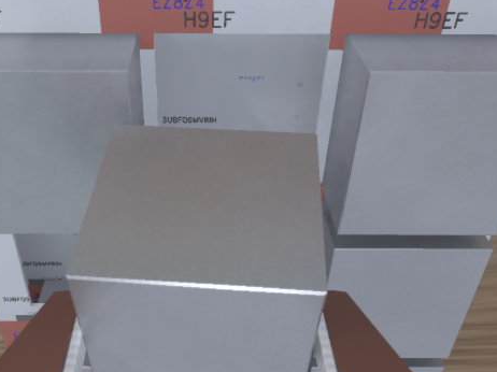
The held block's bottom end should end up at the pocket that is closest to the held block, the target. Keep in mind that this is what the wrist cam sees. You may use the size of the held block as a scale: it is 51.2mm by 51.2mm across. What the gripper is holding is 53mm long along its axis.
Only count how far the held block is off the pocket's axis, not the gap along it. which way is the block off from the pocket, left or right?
left
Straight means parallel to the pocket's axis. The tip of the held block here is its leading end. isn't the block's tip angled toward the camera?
yes
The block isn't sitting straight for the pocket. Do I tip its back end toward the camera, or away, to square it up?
Toward
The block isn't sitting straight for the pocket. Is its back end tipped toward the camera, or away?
Away
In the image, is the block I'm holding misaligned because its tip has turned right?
Yes
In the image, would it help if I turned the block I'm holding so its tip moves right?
No
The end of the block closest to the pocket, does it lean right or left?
It leans right.
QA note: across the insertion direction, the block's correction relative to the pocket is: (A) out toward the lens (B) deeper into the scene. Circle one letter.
A
